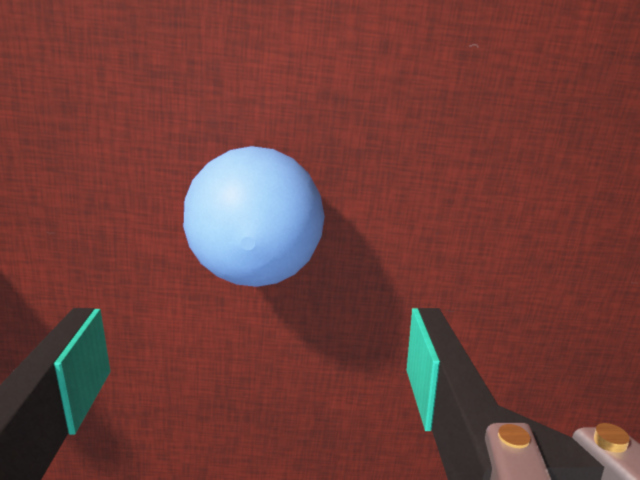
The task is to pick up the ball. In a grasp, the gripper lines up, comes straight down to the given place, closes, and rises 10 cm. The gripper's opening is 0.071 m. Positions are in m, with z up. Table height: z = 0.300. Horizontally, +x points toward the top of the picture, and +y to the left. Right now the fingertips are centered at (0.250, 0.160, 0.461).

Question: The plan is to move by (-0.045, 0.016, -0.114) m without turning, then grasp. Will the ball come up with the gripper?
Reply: No.

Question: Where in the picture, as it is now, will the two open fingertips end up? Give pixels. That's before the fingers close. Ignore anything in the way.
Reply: (171, 288) and (322, 288)
